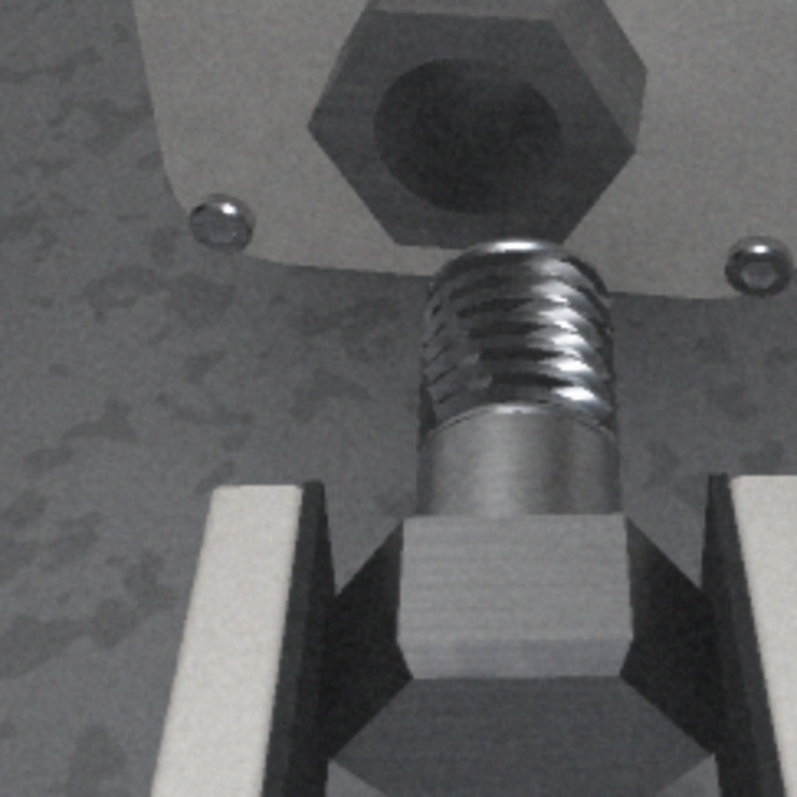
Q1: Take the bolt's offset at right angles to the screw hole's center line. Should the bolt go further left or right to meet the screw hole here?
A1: left
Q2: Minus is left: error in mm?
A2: 7 mm
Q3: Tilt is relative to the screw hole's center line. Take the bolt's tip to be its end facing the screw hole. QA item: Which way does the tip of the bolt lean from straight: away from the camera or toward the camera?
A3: The tip leans 5° toward the camera.
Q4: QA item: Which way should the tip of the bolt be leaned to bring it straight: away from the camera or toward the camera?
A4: The tip should be leaned 5° away from the camera.
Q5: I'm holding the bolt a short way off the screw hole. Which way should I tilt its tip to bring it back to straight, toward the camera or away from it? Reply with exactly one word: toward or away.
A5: away
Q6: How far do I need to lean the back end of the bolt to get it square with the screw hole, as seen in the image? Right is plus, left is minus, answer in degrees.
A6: -10°
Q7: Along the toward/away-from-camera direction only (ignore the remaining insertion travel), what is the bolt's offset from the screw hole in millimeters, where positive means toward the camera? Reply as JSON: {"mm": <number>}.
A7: {"mm": -9}
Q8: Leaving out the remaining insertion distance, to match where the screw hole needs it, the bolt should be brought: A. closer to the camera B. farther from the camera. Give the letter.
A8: A
